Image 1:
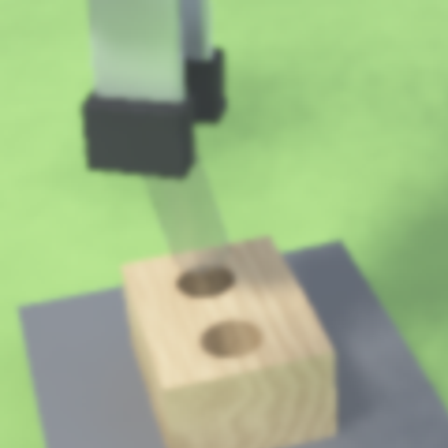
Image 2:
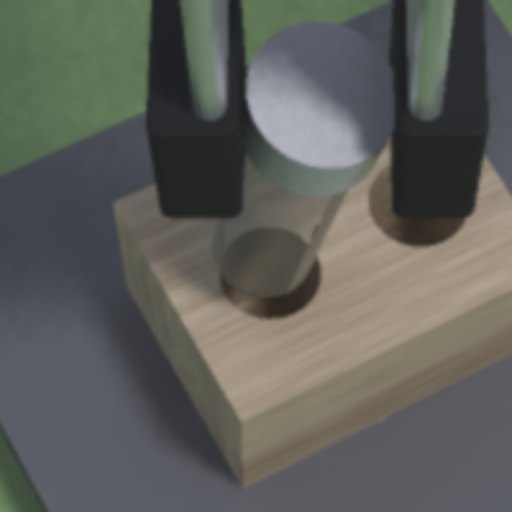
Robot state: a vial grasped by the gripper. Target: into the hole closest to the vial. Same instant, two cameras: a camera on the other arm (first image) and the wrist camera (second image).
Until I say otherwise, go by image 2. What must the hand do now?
Swing the vial's top 8 degrees left and 9 degrees to the far side, pivoting on its tip. Shift the vial 1.2 mm right. Then push it straight in.
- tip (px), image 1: (203, 255)
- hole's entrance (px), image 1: (205, 281)
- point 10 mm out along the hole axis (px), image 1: (202, 247)
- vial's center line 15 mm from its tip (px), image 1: (186, 207)
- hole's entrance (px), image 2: (269, 272)
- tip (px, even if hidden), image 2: (261, 250)
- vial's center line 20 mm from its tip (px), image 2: (285, 191)
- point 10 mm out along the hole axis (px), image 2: (270, 236)
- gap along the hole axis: 6.8 mm
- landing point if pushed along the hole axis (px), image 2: (261, 275)
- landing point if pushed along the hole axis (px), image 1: (205, 278)
